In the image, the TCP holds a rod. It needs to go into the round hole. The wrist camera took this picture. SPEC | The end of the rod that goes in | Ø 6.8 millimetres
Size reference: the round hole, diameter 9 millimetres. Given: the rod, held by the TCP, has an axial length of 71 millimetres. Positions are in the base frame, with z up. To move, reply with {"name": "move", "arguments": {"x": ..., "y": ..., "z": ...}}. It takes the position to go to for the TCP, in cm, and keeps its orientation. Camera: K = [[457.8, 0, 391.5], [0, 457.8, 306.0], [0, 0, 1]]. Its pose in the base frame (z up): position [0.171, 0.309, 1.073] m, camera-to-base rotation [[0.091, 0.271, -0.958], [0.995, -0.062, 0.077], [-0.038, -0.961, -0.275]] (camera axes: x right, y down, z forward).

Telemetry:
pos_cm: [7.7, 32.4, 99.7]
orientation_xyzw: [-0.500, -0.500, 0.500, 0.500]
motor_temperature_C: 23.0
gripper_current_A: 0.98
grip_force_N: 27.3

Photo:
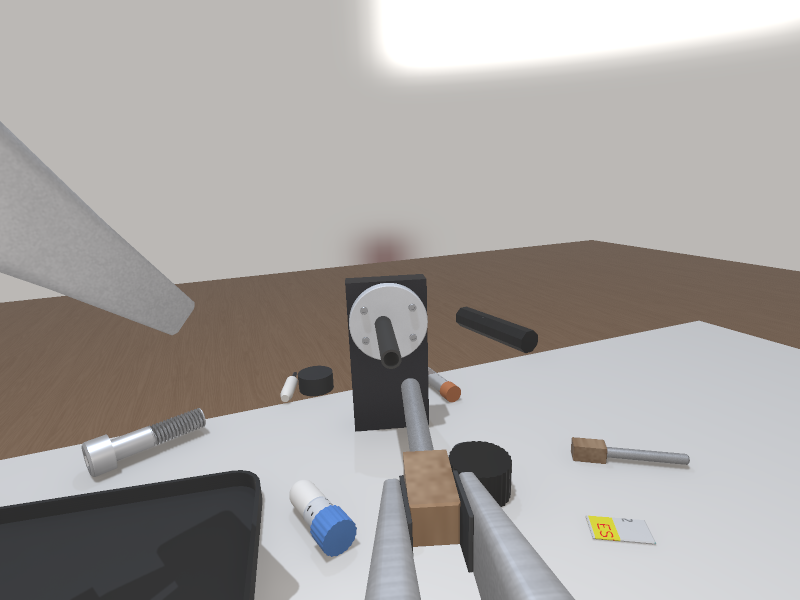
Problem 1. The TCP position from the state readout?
[7.7, 32.4, 99.7]

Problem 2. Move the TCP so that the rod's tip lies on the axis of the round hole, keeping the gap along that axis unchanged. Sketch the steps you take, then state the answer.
Now at [7.7, 32.4, 99.7]
Move by [0.0, 0.0, -2.6]
x: 7.7 + 0.0 = 7.7
y: 32.4 + 0.0 = 32.4
z: 99.7 - 2.6 = 97.1
So: {"name": "move", "arguments": {"x": 7.7, "y": 32.4, "z": 97.1}}

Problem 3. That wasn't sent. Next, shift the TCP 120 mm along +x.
{"name": "move", "arguments": {"x": 19.7, "y": 32.4, "z": 99.7}}
